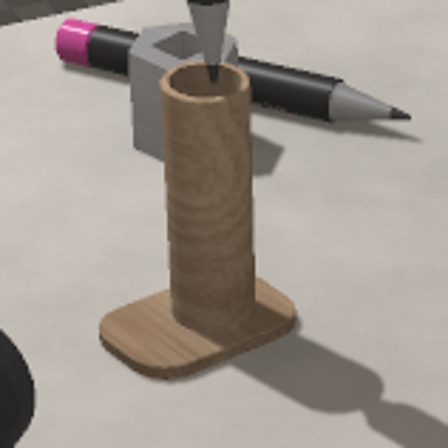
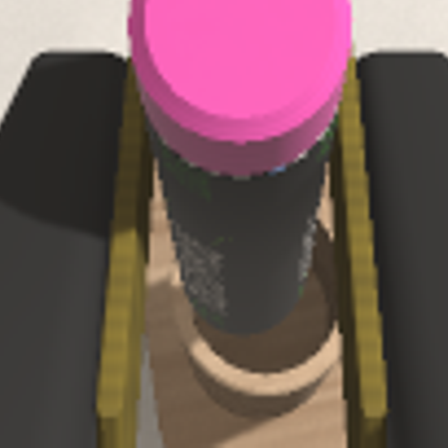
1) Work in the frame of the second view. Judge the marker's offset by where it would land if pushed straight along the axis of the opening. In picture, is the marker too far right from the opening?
No

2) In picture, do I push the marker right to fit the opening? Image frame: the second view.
Yes

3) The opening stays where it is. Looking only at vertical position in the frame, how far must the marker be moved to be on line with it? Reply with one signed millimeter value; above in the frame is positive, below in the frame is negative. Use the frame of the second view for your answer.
+1.2 mm

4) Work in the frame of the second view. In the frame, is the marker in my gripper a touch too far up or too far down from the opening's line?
down

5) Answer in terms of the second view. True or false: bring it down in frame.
False

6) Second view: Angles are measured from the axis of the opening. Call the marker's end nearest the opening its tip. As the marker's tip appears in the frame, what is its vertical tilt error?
Tip tilted down

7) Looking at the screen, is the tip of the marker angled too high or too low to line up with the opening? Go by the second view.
Too low

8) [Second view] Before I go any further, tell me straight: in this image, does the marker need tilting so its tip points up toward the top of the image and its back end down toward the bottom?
Yes
